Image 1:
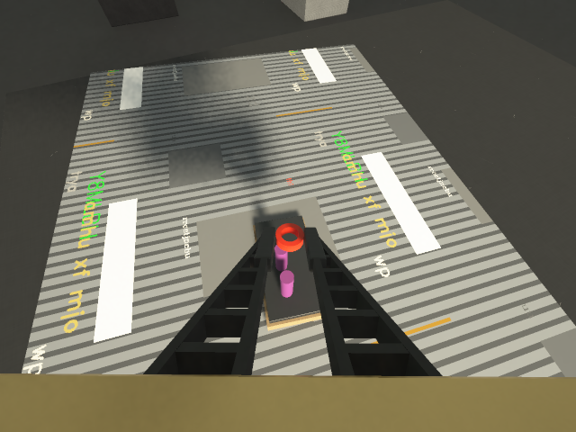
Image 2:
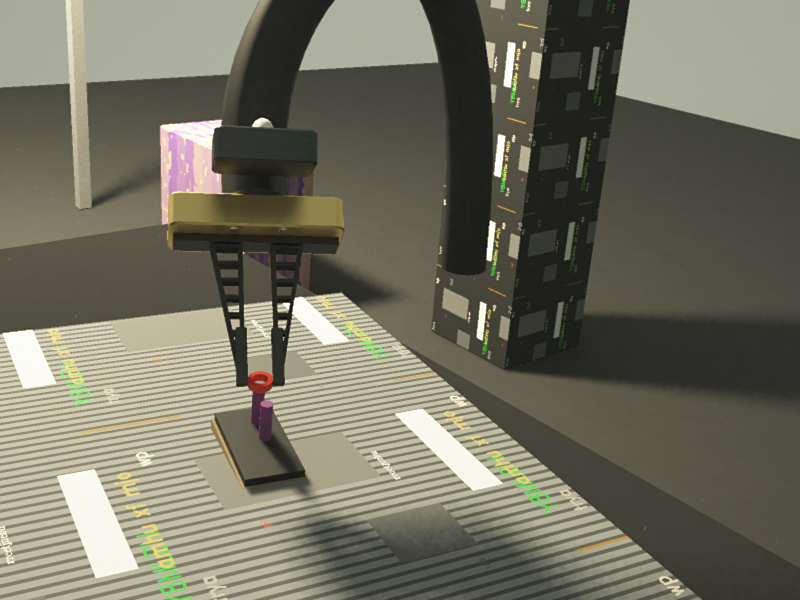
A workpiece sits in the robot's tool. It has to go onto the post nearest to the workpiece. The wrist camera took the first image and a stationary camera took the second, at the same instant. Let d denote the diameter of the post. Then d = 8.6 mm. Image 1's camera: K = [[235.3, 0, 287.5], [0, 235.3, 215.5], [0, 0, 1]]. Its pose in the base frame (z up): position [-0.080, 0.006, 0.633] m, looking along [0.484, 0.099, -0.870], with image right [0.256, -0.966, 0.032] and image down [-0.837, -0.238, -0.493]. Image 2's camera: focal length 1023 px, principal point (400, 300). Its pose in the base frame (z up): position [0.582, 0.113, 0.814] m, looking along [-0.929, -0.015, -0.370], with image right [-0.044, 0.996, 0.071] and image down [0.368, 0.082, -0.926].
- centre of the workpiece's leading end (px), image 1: (289, 240)
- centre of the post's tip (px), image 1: (281, 248)
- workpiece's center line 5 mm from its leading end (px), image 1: (289, 235)
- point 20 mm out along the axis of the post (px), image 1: (280, 232)
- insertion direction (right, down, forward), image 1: [-0.01, 0.58, 0.82]
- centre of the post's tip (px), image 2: (266, 403)
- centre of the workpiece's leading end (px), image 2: (260, 385)
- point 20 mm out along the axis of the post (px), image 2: (268, 378)
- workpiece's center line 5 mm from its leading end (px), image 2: (260, 379)
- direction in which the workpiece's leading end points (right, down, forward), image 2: [-0.11, 0.83, 0.54]
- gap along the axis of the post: 13.6 mm
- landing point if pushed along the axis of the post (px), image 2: (259, 403)
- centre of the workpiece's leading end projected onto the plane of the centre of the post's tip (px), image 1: (289, 250)

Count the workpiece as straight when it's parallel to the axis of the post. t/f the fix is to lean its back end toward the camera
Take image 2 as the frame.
false

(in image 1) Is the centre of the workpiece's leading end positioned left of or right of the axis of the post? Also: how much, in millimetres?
right, 5.2 mm

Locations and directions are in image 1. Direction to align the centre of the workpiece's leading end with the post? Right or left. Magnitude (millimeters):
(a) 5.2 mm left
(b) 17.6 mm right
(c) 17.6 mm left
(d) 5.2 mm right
a
